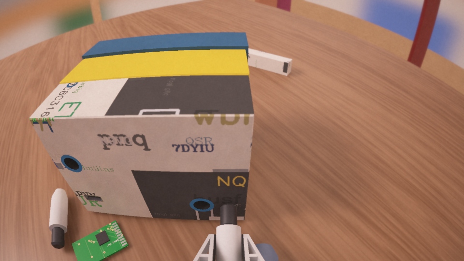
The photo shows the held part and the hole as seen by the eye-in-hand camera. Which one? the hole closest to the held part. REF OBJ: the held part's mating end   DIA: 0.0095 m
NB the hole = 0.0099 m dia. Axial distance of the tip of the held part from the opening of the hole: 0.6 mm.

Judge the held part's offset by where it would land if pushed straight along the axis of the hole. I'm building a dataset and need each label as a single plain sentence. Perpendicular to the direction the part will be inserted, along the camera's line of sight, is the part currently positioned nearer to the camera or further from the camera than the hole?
It is positioned nearer to the camera.
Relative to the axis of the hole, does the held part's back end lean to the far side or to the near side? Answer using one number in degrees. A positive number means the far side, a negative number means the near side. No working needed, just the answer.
8
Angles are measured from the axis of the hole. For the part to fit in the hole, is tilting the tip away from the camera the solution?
Yes
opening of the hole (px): [201, 205]
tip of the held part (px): [228, 205]
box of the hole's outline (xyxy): [193, 200, 210, 209]
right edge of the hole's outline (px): [210, 205]
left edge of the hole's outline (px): [193, 204]
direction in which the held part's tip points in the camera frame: [-0.01, -0.75, 0.66]
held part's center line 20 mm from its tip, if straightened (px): [228, 236]
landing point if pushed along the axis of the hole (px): [228, 204]
